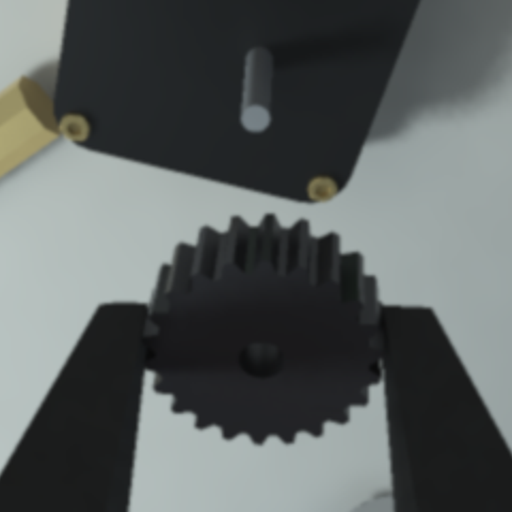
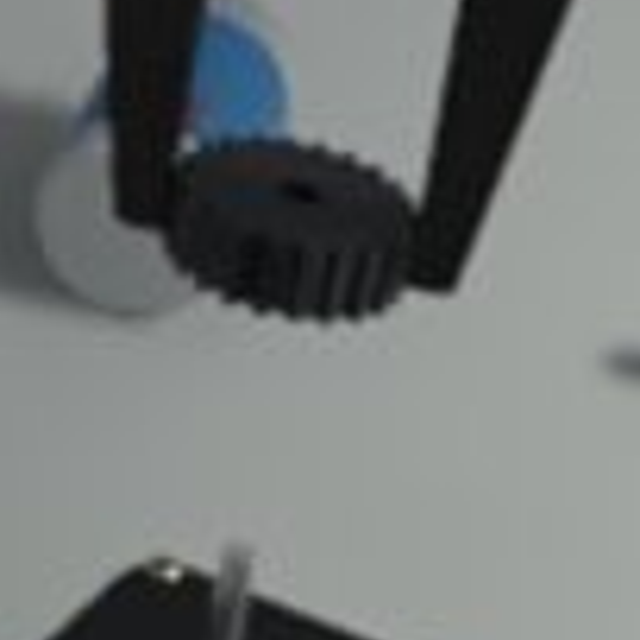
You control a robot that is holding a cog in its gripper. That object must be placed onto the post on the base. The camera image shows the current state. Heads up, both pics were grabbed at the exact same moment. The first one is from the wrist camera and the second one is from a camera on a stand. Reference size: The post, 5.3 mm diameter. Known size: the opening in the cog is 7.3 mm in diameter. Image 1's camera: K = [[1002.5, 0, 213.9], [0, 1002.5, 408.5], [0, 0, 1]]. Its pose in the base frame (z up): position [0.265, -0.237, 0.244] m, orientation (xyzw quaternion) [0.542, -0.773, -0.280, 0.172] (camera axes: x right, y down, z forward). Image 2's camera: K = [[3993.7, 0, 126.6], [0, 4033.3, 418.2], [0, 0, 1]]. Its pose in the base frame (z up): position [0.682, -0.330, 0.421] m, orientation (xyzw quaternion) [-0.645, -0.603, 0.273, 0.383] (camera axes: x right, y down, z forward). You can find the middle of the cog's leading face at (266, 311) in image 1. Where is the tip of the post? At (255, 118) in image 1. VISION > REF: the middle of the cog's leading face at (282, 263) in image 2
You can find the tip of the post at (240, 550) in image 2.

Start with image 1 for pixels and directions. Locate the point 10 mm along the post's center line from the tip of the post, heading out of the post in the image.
(253, 145)
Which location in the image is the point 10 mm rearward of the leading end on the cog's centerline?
(262, 351)
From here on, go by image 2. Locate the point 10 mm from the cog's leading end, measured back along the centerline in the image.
(295, 205)
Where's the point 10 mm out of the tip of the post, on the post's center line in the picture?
(251, 495)
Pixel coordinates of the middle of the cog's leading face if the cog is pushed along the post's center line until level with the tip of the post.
(233, 511)
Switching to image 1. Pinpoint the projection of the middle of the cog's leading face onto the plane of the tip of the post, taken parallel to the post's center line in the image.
(271, 172)
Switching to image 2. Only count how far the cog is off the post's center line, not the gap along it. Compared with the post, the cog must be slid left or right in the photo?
Right
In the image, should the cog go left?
No
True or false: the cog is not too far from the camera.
False
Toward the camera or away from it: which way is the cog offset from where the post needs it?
Away
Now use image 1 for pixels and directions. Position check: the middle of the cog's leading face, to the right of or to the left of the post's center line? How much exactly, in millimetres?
Right, 3.5 mm
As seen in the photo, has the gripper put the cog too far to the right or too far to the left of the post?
It has put it too far to the right.
